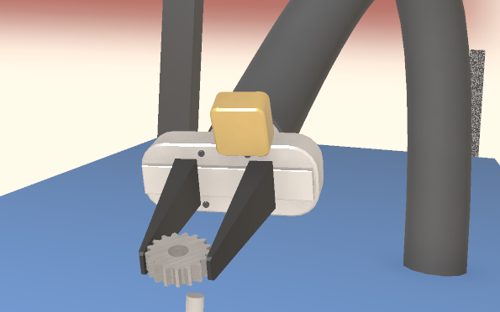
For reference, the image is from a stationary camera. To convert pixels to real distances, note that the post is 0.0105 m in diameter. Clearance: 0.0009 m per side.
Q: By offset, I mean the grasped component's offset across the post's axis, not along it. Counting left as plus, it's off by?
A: 10 mm
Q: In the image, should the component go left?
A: No
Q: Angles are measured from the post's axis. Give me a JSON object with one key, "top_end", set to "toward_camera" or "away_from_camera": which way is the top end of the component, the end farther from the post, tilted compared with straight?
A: {"top_end": "toward_camera"}
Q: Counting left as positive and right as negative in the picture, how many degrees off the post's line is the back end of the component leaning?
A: 7°
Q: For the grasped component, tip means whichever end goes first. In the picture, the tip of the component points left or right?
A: right
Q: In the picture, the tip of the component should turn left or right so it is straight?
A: left
